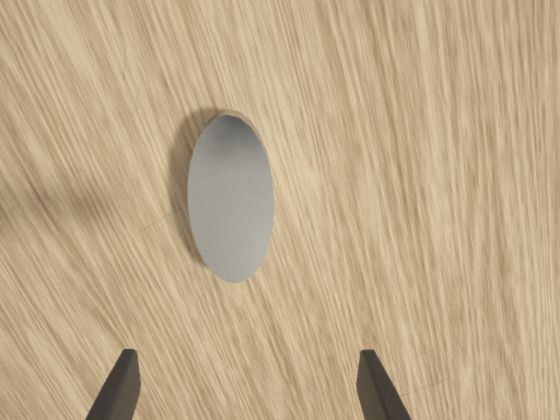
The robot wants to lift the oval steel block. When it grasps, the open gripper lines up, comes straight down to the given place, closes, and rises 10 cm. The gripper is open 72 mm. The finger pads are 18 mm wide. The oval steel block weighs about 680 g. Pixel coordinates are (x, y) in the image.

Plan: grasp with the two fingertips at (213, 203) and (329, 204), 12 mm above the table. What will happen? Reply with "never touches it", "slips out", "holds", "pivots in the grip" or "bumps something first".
bumps something first
